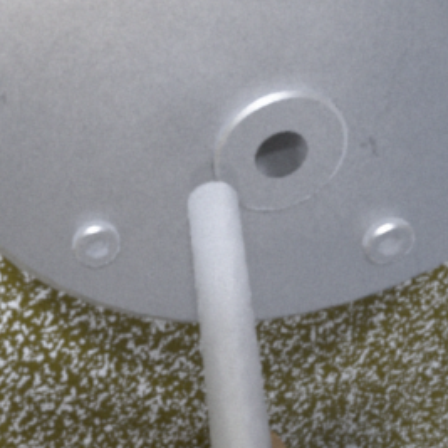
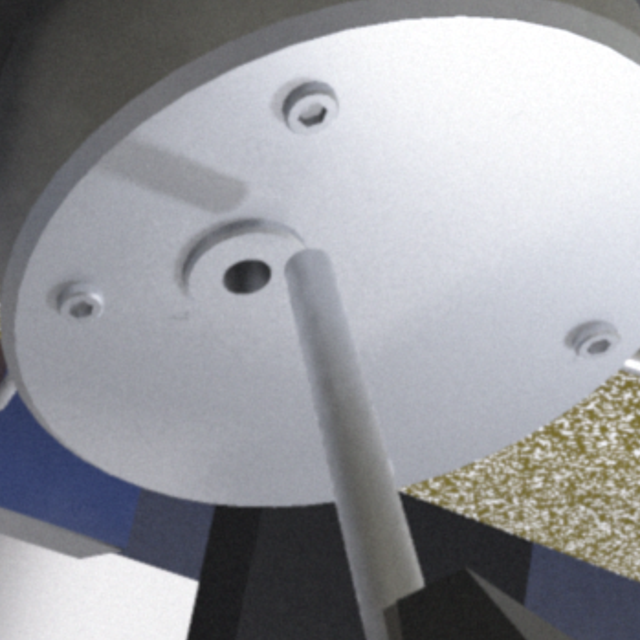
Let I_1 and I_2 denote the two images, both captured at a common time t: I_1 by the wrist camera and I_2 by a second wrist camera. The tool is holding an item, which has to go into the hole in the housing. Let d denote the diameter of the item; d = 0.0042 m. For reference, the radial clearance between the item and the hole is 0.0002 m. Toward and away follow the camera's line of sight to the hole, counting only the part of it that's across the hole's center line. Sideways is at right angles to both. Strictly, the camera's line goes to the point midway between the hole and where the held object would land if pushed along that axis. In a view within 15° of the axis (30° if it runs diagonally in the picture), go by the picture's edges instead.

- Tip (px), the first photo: x=212, y=200
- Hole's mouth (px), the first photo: x=281, y=155
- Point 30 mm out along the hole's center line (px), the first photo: x=382, y=359
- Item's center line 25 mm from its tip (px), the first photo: x=238, y=422
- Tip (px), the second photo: x=308, y=268
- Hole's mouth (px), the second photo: x=247, y=277
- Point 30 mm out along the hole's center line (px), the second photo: x=310, y=544
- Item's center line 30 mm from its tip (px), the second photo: x=371, y=515
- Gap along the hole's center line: 0.56 cm
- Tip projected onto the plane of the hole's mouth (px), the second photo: x=295, y=225
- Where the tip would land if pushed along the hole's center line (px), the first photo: x=200, y=169
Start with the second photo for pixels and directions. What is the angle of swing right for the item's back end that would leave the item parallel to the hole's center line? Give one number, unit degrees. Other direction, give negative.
+1
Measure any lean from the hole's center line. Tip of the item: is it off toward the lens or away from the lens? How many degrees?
Away from the lens, 11°
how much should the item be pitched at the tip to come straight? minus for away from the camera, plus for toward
+11°
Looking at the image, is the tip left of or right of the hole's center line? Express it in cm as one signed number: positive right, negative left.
+0.54
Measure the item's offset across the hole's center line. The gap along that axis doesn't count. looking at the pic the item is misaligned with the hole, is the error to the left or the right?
to the right
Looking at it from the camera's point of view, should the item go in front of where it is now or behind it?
behind
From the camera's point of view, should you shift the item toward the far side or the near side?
The far side
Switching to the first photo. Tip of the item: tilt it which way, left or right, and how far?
9° to the left
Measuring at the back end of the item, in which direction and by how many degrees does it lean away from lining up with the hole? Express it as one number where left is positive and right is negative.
+9°
